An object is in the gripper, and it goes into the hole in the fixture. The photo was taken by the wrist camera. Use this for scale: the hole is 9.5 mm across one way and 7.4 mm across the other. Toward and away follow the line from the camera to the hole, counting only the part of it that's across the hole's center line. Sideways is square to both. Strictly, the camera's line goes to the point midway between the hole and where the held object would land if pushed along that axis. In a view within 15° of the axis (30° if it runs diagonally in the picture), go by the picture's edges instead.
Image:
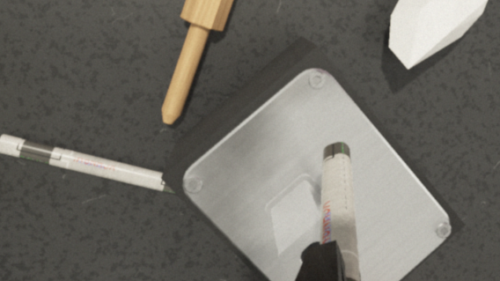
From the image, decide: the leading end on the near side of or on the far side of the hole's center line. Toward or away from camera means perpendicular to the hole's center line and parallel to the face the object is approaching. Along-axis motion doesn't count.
near side
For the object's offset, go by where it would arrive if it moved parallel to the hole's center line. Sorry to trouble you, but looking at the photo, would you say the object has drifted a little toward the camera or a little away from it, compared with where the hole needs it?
toward
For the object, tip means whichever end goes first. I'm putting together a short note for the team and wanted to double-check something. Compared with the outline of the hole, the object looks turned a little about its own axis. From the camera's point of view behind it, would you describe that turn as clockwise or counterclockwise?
Clockwise
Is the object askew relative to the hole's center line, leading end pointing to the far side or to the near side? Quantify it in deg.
5 degrees to the near side
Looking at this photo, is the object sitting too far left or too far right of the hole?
It's sitting too far right.
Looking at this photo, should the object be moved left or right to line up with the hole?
It should be moved left.
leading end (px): (336, 152)
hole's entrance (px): (314, 254)
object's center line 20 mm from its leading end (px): (337, 186)
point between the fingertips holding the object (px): (336, 279)
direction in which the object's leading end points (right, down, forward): [-0.01, -0.28, 0.96]
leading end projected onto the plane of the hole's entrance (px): (331, 143)
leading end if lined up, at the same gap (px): (318, 268)
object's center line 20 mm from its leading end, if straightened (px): (350, 174)
